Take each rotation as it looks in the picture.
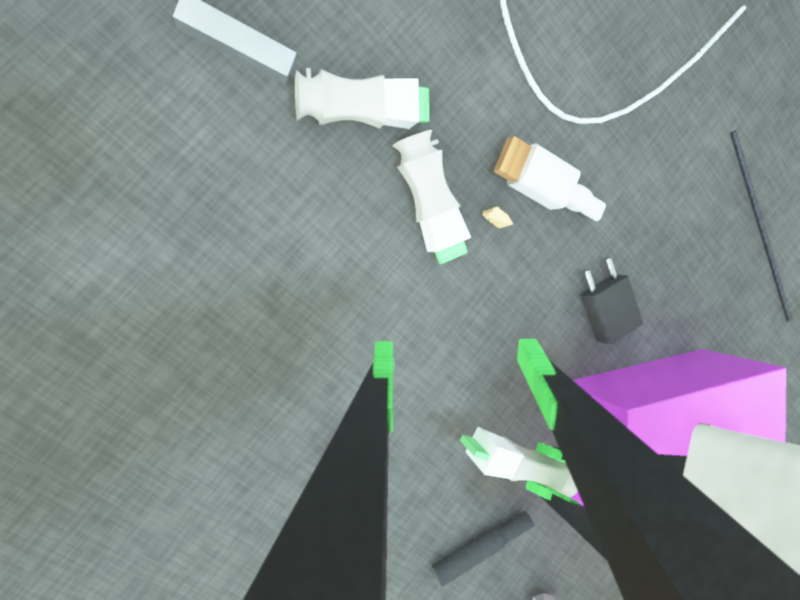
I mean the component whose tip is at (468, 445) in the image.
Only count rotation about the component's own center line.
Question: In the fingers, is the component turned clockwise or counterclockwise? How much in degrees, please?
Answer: Clockwise, 15°
